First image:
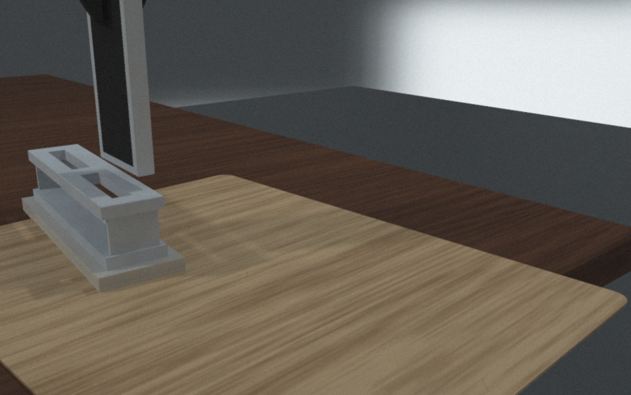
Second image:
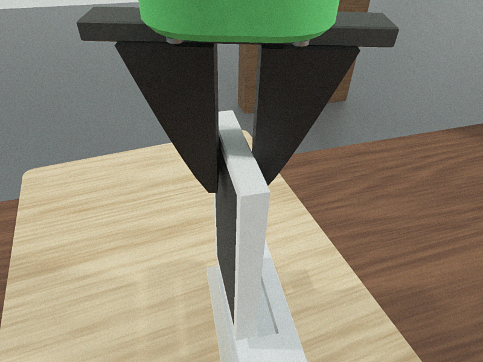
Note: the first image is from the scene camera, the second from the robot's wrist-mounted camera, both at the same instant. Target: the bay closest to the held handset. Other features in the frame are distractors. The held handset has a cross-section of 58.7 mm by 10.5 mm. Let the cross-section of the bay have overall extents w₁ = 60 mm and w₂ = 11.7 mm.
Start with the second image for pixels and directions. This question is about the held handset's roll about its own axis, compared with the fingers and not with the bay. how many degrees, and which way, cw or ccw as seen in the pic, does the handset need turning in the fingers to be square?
13.7° cw
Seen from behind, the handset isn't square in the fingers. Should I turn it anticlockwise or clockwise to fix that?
clockwise
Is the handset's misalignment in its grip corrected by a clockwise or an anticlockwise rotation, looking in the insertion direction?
Clockwise
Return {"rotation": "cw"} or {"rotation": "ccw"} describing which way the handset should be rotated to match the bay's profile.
{"rotation": "cw"}
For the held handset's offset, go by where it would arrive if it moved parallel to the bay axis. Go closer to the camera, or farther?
Farther.
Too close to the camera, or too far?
Too close.
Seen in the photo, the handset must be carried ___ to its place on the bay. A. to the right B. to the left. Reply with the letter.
A
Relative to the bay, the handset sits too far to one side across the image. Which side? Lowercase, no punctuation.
left
